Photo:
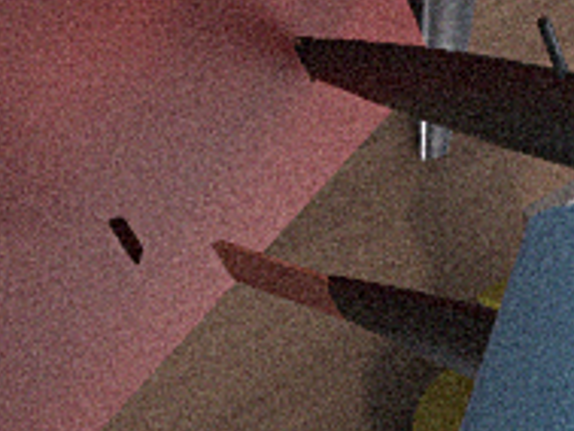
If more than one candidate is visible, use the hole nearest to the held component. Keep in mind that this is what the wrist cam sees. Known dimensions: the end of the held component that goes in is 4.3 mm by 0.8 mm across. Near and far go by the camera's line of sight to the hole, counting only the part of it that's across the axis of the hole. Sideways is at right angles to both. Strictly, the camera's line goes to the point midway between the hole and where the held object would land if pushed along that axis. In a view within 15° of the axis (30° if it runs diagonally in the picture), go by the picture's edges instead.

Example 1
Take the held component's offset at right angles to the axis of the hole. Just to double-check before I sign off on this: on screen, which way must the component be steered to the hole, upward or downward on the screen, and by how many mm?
Downward, 1.0 mm
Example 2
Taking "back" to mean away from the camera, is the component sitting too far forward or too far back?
too far back
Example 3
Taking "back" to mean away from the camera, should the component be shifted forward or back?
forward
